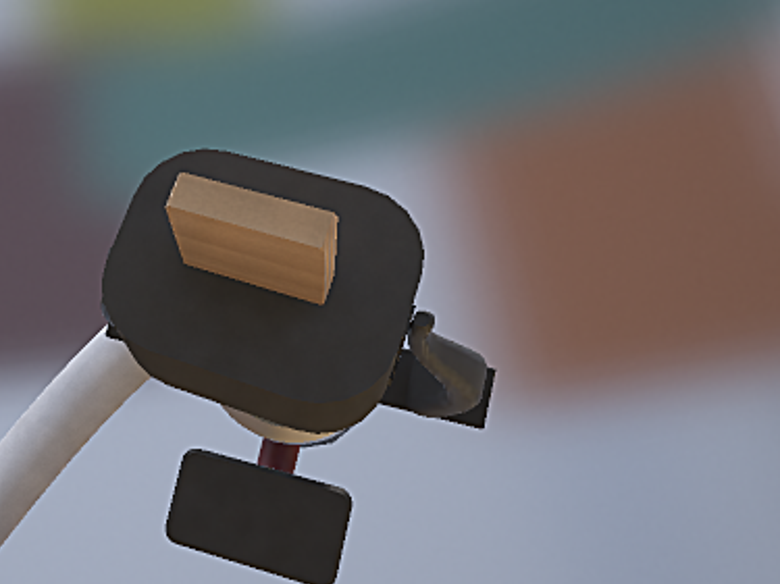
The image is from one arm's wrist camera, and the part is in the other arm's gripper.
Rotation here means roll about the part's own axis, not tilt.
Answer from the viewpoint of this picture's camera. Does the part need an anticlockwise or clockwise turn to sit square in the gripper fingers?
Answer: anticlockwise
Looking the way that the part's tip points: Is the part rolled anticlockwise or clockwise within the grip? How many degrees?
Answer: anticlockwise, 5°
